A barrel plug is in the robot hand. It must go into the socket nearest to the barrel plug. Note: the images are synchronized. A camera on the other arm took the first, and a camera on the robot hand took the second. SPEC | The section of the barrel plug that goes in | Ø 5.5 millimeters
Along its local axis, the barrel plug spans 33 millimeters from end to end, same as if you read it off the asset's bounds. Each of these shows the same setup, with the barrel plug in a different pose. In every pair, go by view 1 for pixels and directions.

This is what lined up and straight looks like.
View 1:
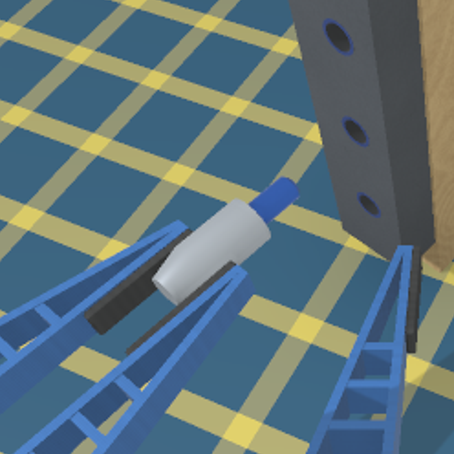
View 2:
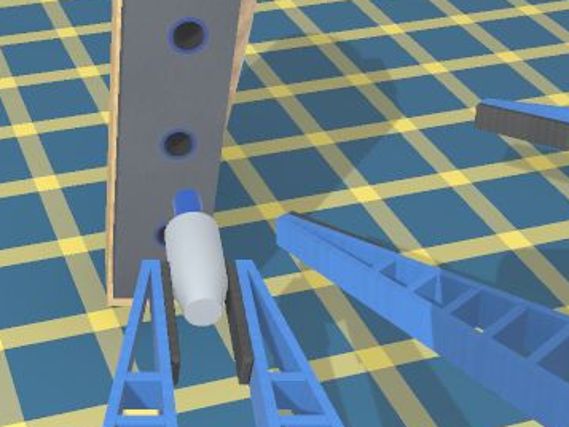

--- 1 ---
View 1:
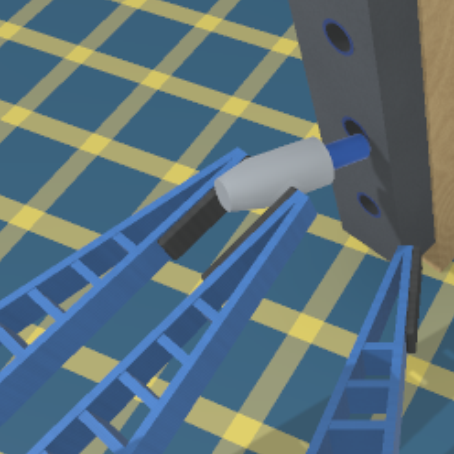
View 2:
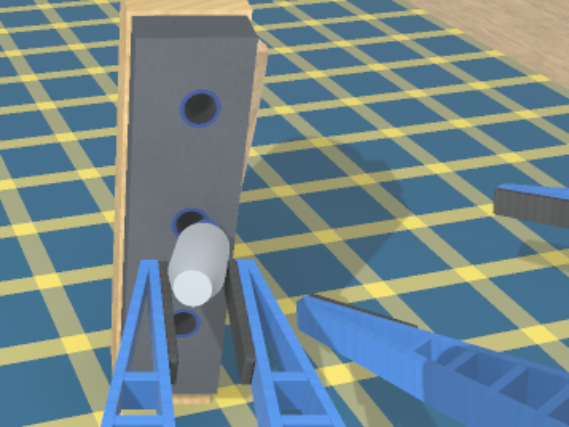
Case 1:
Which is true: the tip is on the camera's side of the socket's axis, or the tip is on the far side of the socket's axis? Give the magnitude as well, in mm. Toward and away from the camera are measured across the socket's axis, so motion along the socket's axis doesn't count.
Camera's side, 1.1 mm

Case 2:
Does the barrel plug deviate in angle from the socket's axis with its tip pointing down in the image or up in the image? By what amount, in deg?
Down, 18.3°

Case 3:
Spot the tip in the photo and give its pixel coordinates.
(365, 144)
